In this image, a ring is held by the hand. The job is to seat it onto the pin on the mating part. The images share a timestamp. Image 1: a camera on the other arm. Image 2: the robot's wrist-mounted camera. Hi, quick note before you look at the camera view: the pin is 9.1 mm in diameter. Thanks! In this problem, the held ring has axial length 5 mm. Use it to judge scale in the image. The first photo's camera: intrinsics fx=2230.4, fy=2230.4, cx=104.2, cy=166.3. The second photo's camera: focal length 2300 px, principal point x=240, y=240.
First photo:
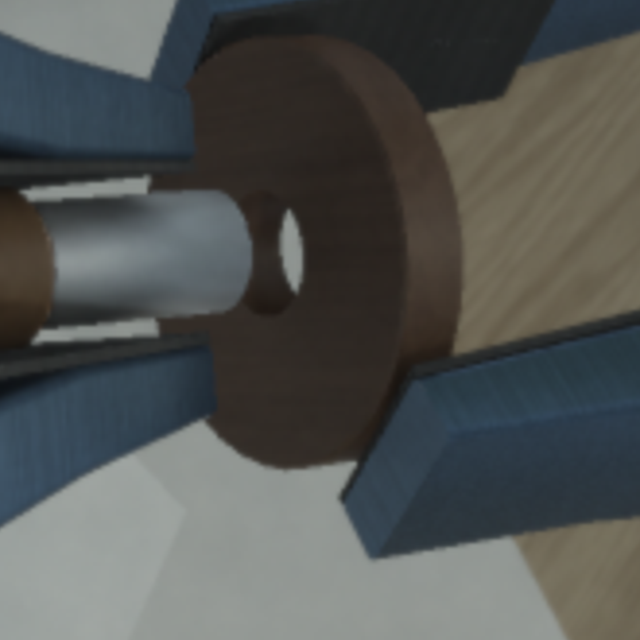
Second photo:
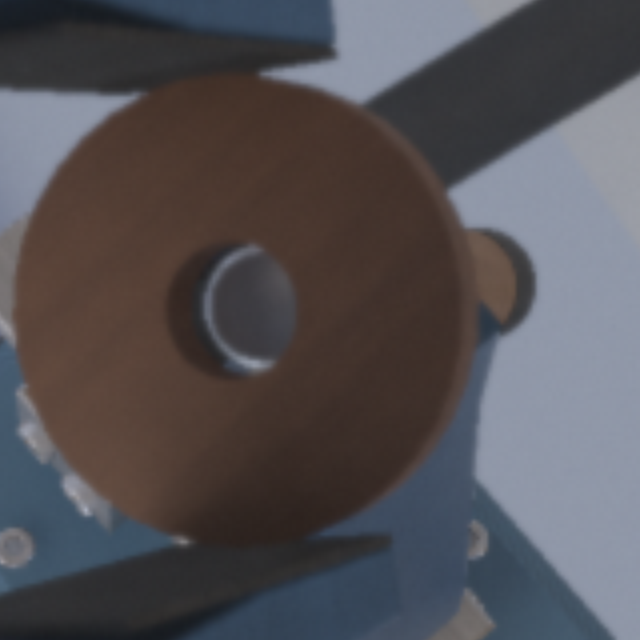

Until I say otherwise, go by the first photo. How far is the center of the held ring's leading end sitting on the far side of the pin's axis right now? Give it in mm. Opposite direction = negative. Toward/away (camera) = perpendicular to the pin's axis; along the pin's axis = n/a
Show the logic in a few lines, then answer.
The first photo: leading end at x=263, y=253, pin at x=220, y=250
The second photo: leading end at x=254, y=308, pin at x=261, y=306
Let g be the gap along the axis, d the offset away from the first photo's camera, and s the offset downward in the first photo
s ≈ 0.5 mm
In the first photo it looks 3.2 mm out along the axis: 0.81 g - 0.58 d = 3.2
In the second photo it looks 0.0 mm across the axis (down is positive): -0.59 d + 0.81 s = 0.0
Solving: g = 4.4 mm, d = 0.7 mm
So: 0.7
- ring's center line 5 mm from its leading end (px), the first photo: x=315, y=249
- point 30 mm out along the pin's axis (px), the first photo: x=519, y=225
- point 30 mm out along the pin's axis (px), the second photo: x=112, y=322
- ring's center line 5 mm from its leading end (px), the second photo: x=232, y=310
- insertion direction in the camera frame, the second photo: [0.31, 0.00, 0.95]
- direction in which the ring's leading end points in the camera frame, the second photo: [0.31, -0.01, 0.95]
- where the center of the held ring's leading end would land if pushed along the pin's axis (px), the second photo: x=272, y=306
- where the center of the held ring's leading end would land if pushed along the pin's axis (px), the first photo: x=215, y=257
